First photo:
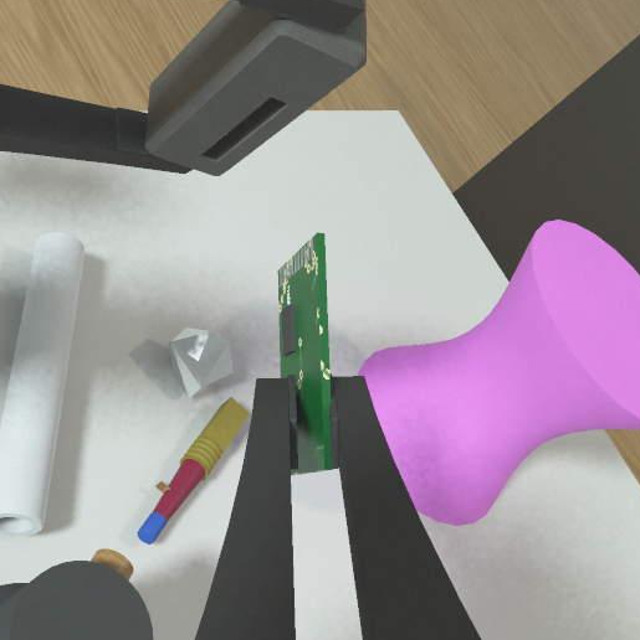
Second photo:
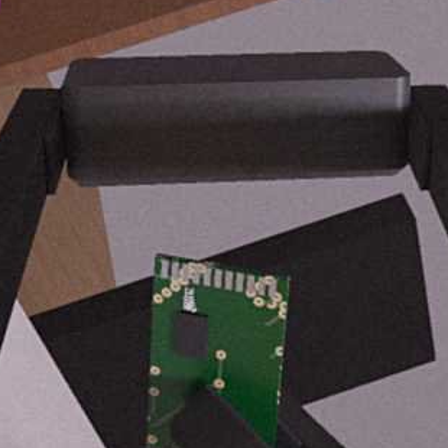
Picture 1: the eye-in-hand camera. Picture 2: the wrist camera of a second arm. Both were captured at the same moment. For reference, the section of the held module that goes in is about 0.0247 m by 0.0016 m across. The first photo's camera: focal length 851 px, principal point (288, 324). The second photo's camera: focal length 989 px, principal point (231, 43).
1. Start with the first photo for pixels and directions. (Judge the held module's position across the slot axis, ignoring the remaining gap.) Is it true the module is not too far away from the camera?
No
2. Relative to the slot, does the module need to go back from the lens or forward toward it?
Forward toward the lens, 3.1 mm.
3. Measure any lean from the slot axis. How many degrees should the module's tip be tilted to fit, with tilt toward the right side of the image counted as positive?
3°
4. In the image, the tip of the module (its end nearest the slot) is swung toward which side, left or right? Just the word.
left
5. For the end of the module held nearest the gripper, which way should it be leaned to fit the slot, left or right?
left
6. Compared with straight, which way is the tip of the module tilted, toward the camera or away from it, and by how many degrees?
Toward the camera, 6°
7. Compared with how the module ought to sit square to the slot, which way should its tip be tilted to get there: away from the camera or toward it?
Away from the camera
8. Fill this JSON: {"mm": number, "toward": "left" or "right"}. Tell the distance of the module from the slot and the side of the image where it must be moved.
{"mm": 12.1, "toward": "left"}
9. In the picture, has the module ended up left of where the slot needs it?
No
